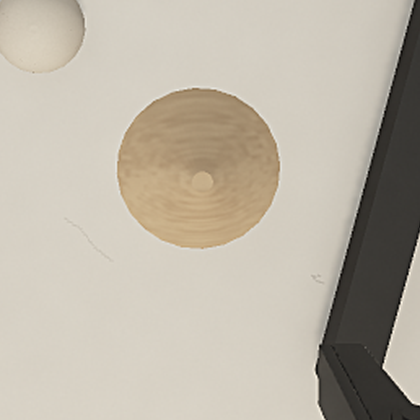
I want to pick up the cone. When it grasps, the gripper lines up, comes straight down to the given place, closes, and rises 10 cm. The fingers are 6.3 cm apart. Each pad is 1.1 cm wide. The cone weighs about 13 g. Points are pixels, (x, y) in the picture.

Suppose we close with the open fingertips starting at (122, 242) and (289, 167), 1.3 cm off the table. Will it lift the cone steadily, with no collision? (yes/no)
no
